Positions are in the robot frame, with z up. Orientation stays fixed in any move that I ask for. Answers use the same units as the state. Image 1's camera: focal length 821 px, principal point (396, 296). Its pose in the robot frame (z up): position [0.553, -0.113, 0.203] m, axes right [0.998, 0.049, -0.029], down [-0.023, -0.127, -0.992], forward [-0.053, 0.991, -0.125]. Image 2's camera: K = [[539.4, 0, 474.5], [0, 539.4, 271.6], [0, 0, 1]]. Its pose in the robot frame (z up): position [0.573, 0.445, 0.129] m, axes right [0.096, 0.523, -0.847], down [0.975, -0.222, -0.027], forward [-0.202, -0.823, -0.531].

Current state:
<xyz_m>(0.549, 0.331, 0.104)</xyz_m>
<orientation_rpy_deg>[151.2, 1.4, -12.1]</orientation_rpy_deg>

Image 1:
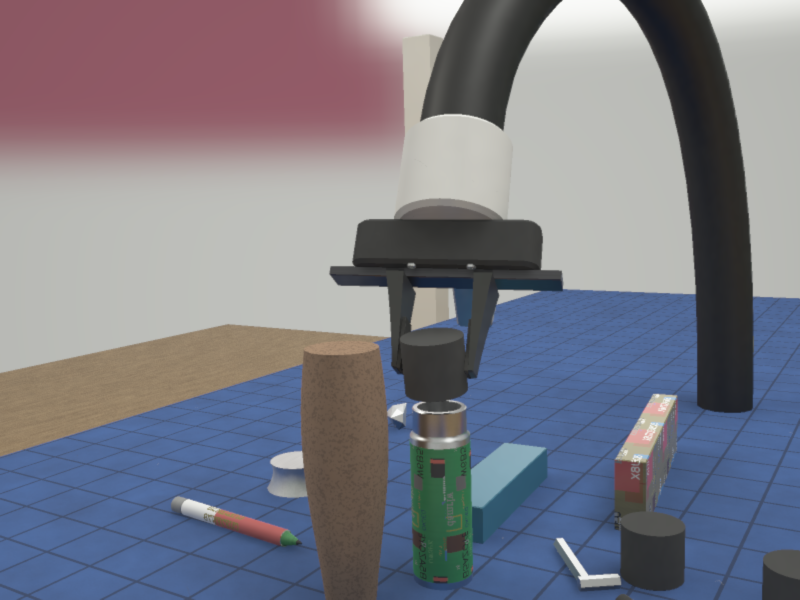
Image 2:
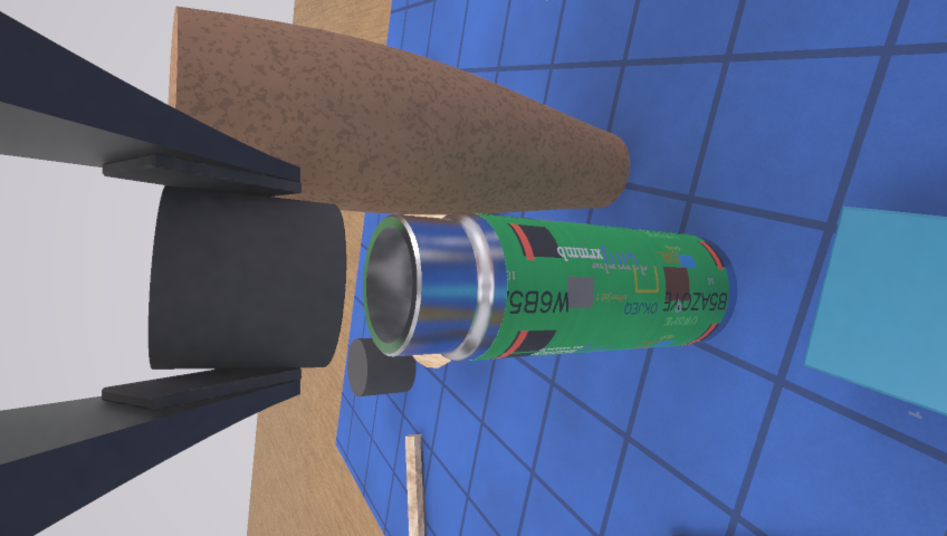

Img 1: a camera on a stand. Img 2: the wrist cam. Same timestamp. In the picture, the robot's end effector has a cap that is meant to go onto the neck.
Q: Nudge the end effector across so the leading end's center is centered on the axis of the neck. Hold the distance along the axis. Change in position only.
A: (0.001, 0.007, 0.000)
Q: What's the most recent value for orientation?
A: [151.2, 1.4, -12.1]
